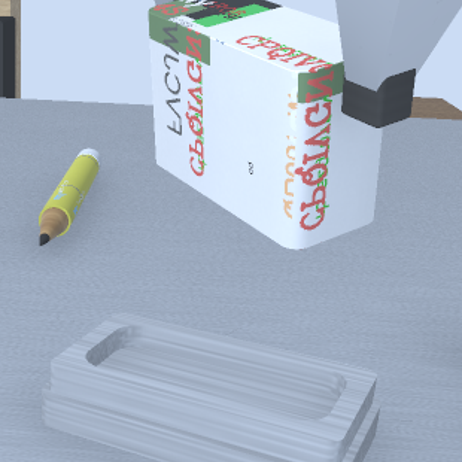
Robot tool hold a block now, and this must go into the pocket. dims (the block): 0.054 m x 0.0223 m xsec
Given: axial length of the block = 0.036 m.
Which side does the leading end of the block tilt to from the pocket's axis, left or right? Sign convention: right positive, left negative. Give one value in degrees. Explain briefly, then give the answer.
Leading end at [256, 187]
30 mm back along its center line: [258, 55]
If it were straight, that would be at [271, 48]
The difference has a component of 12.5 px left
At about 4.92 px/mm, that's 12.5 / 4.92 = 2.5 mm
Its top leans asin(2.5 / 30) = 5° that way, so its leading end points right
Final answer: 5
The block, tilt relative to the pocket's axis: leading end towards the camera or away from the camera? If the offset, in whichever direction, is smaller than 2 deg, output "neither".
Away
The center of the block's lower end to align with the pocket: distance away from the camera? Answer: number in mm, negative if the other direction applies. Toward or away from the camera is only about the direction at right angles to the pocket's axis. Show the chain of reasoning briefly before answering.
Leading end at [256, 187], pocket at [213, 367]
Gap along the axis ≈ 46.2 mm
Pushed straight in, it lands at [235, 372]
Its miss has a component of 2.3 px towards the camera
Scale that way ≈ 1.77 px/mm
Offset = 2.3 / 1.77 = 1.3 mm
Final answer: 1.3
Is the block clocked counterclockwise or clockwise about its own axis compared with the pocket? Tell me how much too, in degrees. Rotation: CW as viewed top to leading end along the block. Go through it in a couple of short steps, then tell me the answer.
Across its leading end, its midline runs from [214, 202] to [296, 173]
Matched to the pocket, that would run from [238, 210] to [272, 166]
So it's rolled about 35° clockwise
Final answer: 35 deg clockwise
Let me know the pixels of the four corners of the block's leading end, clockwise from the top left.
[150, 160], [227, 135], [381, 219], [292, 253]
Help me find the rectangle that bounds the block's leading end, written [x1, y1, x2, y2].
[150, 135, 381, 253]
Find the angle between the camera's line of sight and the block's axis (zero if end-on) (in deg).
63
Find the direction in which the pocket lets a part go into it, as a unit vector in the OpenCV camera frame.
[-0.02, 0.92, 0.39]
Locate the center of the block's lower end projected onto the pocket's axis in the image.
[231, 184]
